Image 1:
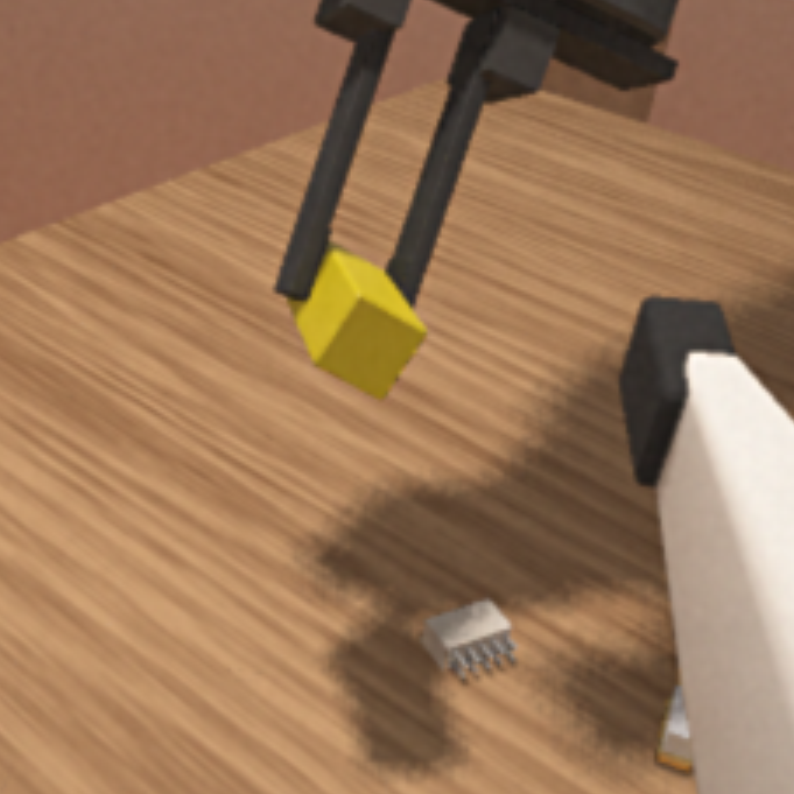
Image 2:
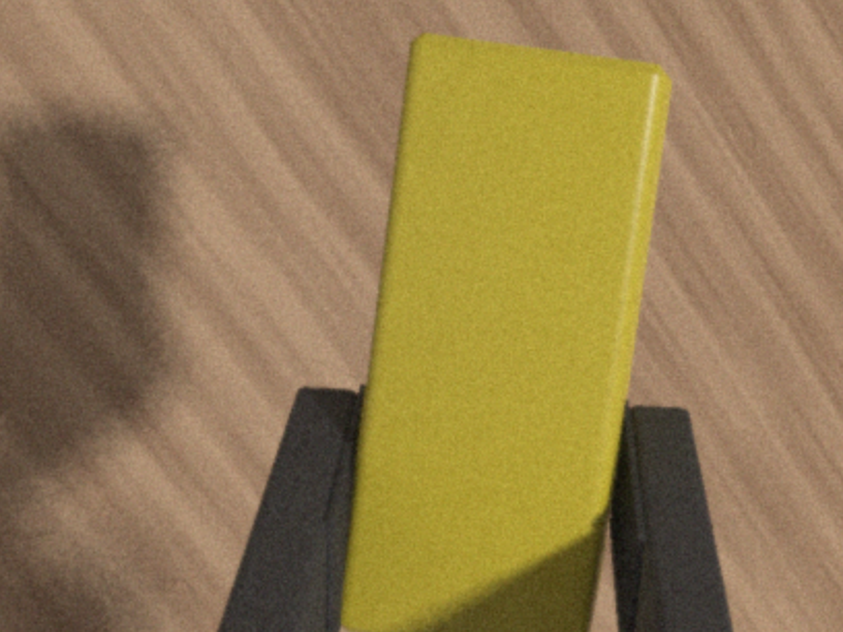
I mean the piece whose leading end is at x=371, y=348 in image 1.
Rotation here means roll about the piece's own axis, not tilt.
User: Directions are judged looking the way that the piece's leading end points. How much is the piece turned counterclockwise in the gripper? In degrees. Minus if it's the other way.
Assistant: 8
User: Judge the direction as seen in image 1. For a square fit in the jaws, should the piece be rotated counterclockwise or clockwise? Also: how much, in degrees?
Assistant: counterclockwise, 8°
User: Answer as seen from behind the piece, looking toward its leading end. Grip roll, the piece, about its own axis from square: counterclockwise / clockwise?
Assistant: counterclockwise
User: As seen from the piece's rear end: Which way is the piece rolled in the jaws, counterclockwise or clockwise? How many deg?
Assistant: counterclockwise, 8°
